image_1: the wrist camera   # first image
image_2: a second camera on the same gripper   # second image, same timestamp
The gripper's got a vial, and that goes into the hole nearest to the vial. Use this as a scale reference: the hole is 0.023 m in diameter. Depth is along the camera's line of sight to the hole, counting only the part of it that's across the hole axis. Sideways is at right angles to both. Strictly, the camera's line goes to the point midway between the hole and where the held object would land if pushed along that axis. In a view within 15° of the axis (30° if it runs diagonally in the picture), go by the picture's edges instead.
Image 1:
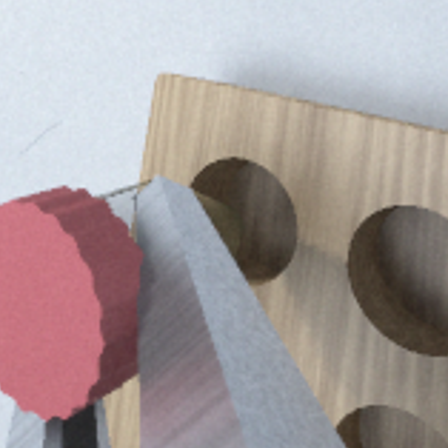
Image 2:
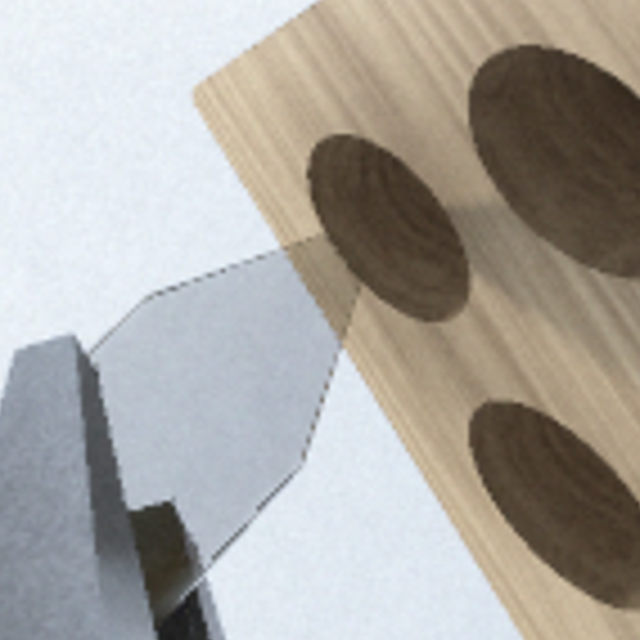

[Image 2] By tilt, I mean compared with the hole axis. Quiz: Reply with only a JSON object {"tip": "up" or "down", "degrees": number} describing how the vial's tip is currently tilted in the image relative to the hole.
{"tip": "up", "degrees": 9}

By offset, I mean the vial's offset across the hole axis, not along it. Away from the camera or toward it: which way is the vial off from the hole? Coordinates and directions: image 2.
toward

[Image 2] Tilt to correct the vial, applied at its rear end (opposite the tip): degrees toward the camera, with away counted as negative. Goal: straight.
10°
